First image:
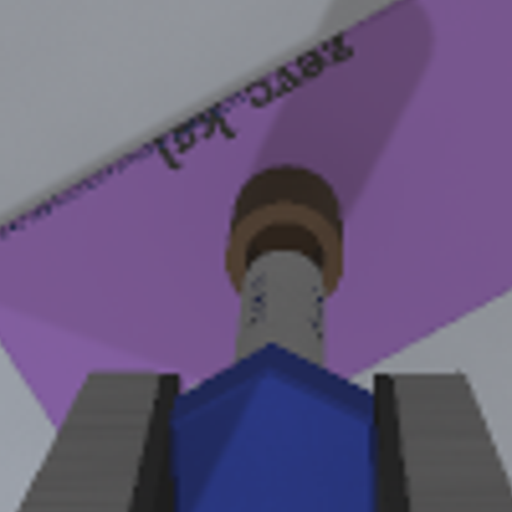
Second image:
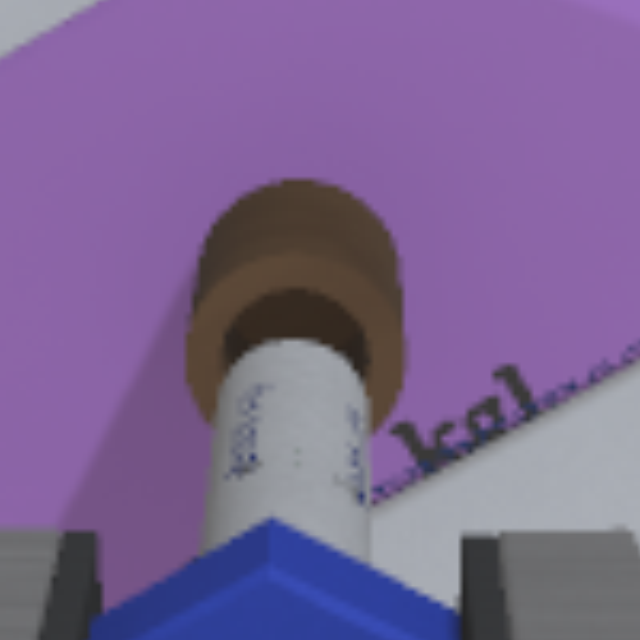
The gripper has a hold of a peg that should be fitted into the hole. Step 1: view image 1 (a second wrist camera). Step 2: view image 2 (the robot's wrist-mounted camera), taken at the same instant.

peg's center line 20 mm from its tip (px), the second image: [287, 522]
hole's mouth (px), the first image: [284, 260]
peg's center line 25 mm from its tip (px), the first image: [279, 363]
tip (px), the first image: [283, 289]
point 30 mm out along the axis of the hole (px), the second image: [287, 517]
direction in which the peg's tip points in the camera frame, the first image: [0.02, -0.20, 0.98]
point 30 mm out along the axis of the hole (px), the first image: [280, 341]
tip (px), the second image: [292, 412]
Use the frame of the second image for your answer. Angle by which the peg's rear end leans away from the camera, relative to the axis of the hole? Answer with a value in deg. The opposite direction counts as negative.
0
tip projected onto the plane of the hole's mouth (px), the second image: [295, 358]
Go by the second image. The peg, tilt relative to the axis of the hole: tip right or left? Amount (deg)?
0 deg
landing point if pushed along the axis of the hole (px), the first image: [284, 261]
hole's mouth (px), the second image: [295, 360]
